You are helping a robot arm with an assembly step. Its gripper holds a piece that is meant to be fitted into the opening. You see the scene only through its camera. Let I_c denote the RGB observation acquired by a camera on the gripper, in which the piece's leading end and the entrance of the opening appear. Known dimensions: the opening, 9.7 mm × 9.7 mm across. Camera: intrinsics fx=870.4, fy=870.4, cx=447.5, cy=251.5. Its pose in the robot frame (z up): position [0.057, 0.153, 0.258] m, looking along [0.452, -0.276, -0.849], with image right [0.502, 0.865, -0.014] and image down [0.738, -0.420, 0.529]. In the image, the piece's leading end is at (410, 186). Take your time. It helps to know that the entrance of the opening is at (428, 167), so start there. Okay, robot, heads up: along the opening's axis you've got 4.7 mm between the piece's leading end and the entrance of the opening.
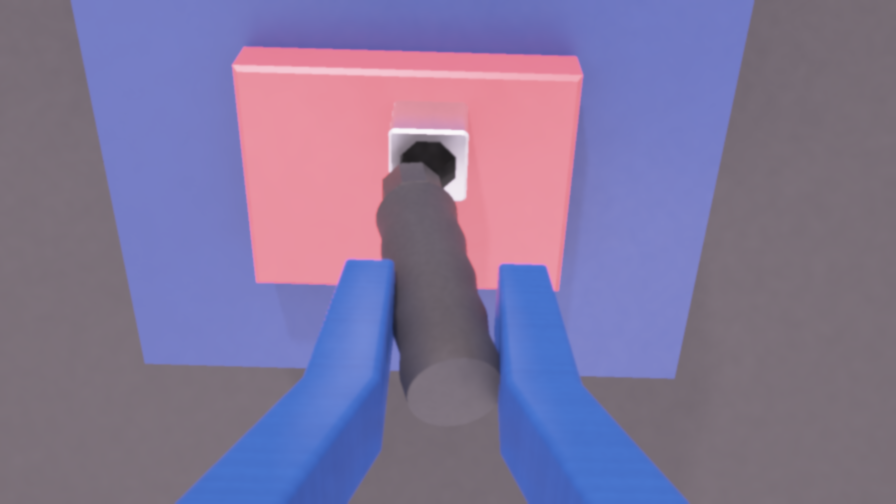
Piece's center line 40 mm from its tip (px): (446, 353)
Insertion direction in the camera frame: [0.01, -0.53, 0.85]
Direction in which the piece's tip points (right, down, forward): [-0.15, -0.61, 0.78]
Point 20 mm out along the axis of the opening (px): (423, 226)
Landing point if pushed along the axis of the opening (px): (411, 173)
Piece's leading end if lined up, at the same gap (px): (427, 179)
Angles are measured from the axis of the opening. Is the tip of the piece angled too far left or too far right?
Too far left
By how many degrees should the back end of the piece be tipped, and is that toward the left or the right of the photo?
10°, toward the left.
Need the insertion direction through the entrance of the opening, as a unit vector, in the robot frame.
[0.00, 0.00, -1.00]
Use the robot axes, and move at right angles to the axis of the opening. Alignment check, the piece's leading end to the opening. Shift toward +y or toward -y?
+y
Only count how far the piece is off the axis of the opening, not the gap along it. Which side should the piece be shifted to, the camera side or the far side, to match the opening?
The camera side, 1.5 mm.
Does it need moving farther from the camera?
No.
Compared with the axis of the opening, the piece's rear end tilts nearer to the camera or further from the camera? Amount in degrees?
Further, 5 deg
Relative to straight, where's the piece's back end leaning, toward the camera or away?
It's leaning away from the camera.
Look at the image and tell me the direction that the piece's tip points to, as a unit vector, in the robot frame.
[-0.18, -0.09, -0.98]
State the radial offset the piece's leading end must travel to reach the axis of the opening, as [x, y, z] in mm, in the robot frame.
[0.4, 3.1, 0.0]
